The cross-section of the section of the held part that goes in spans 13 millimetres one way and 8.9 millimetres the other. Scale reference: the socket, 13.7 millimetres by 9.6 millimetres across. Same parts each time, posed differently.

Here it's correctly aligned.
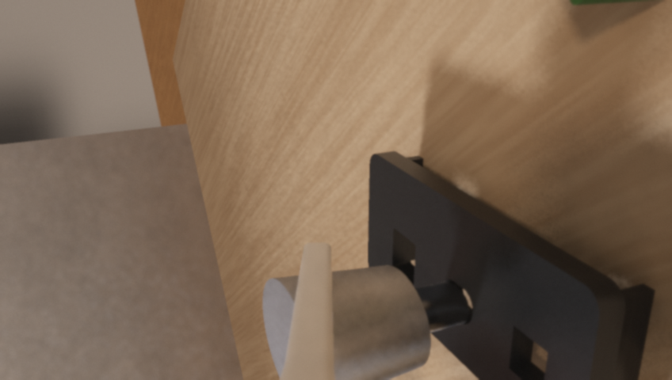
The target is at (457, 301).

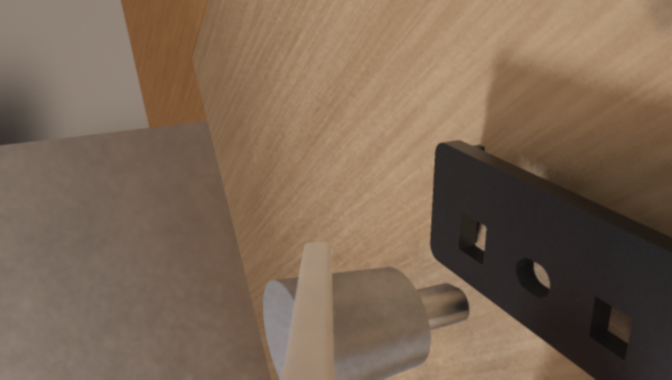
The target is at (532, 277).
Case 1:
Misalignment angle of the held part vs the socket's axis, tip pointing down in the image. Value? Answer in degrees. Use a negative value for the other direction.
1
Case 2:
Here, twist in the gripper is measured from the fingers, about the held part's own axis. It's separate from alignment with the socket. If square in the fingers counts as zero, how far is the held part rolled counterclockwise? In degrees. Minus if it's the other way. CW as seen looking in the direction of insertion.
11
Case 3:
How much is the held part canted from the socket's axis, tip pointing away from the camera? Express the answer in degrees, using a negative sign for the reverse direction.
-1
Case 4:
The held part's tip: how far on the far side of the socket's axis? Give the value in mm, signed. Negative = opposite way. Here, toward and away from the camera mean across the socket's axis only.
-2.8
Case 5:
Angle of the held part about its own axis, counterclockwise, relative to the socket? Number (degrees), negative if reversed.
11
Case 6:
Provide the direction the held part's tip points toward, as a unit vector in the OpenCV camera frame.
[0.91, -0.15, 0.38]
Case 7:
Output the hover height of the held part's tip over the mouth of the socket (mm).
27.1

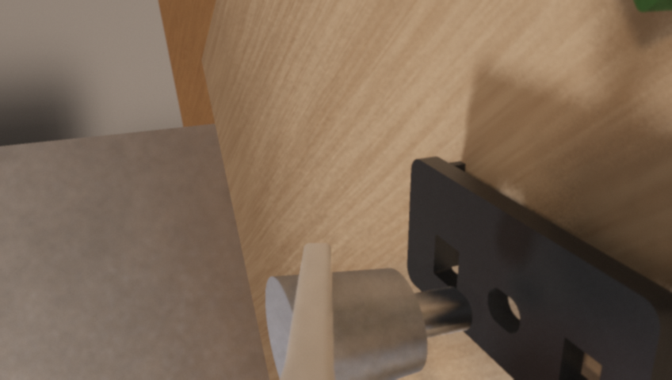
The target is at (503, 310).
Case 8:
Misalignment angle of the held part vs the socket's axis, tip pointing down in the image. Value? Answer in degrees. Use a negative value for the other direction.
2
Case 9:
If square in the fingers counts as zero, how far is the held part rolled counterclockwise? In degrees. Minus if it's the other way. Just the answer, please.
0
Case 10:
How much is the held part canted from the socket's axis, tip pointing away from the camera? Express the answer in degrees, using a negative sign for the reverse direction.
-3
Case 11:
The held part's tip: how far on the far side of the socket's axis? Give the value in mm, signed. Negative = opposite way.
2.9
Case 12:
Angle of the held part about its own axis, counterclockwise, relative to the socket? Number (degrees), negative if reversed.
0
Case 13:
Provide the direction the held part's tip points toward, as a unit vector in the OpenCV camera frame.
[0.94, -0.12, 0.31]
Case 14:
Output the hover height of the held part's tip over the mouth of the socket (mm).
10.0

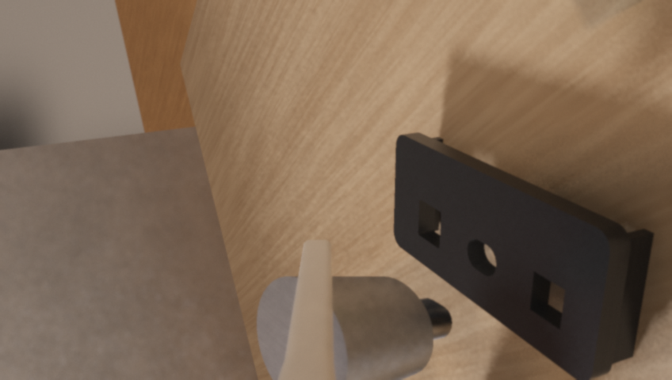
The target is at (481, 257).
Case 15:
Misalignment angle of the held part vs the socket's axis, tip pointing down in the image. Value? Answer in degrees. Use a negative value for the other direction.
4
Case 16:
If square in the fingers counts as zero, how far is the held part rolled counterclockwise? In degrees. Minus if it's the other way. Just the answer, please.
-1
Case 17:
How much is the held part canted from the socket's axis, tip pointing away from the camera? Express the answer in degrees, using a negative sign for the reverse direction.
17
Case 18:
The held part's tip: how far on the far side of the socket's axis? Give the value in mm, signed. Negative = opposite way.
-5.7
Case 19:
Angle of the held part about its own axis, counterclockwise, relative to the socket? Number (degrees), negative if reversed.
-1
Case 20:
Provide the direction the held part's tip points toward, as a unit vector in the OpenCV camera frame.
[0.77, -0.01, 0.64]
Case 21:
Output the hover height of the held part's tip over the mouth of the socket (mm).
23.4

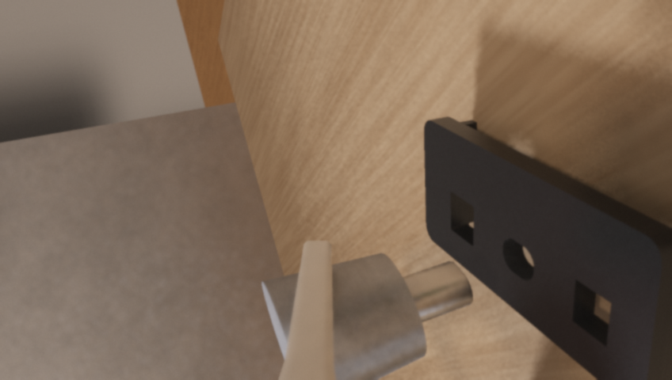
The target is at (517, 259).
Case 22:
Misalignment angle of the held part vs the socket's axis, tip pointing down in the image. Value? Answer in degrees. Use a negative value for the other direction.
-4
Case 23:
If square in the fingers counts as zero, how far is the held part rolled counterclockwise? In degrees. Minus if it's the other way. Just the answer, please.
-6
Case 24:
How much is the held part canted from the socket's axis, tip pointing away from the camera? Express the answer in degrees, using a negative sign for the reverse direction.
-8
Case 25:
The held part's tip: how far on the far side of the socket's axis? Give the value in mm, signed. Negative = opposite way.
-5.8
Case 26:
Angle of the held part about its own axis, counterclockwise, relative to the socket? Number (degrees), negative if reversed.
-5
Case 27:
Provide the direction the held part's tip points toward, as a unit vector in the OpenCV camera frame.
[0.93, -0.30, 0.20]
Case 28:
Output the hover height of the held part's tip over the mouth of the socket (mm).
20.4

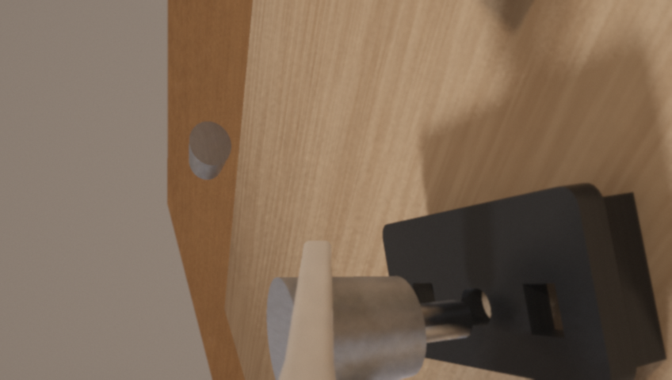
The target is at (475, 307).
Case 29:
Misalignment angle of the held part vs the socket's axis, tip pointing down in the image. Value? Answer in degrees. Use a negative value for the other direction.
4
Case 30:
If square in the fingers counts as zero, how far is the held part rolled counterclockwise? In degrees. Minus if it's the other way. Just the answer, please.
24
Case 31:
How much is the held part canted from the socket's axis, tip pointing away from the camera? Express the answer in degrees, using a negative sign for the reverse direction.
-2
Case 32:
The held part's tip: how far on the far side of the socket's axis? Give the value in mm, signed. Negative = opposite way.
-1.5
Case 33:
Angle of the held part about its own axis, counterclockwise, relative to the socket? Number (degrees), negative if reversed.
-3
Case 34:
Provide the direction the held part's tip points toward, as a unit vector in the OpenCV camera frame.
[0.95, -0.06, 0.30]
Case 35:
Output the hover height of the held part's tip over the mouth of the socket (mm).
5.8

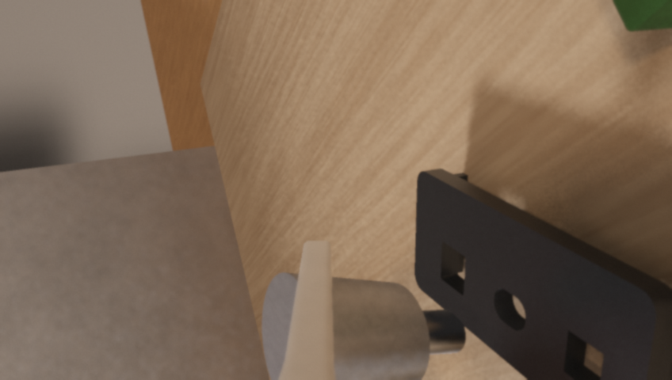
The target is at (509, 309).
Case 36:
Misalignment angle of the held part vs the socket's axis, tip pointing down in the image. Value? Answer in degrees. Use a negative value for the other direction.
9
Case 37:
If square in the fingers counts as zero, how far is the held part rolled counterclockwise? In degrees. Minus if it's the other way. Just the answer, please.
0
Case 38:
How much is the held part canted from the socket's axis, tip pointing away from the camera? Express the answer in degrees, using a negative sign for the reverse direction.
7
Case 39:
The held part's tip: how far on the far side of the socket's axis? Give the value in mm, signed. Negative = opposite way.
-0.2
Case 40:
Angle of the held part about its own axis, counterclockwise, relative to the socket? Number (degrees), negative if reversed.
-2
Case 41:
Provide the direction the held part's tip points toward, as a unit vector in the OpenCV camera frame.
[0.90, 0.05, 0.44]
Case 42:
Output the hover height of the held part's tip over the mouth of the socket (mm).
18.7

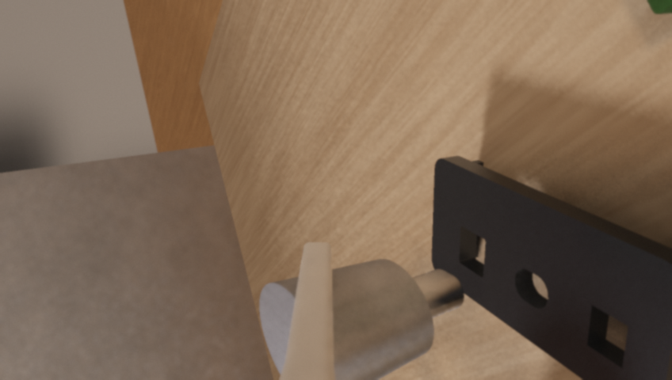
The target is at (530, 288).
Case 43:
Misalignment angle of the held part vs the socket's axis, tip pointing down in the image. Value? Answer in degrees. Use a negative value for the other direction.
-5
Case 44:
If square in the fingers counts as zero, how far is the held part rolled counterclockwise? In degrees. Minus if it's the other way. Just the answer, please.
5
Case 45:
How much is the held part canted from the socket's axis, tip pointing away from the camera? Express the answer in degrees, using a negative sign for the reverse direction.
3
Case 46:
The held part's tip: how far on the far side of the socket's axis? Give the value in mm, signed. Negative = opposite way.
-4.0
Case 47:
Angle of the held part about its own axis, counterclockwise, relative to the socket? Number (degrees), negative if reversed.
2
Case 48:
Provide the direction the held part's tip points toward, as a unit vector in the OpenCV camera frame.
[0.86, -0.23, 0.46]
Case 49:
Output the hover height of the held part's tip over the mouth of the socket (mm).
27.7
